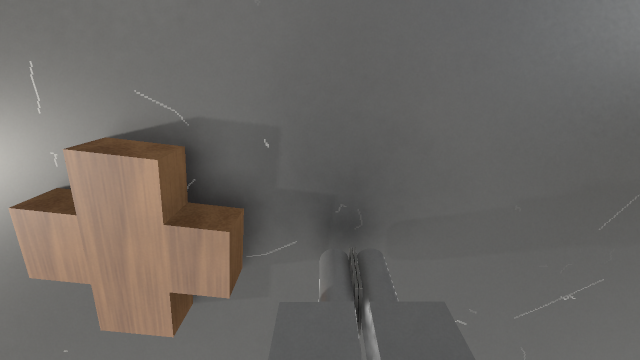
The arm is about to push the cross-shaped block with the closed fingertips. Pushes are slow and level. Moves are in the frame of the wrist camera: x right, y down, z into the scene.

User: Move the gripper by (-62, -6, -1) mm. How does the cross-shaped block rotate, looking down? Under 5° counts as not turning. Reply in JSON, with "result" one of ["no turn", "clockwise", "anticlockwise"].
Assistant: {"result": "no turn"}

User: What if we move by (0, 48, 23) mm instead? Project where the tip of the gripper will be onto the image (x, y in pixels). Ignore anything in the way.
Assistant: (345, 353)

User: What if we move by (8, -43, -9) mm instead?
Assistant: (377, 157)
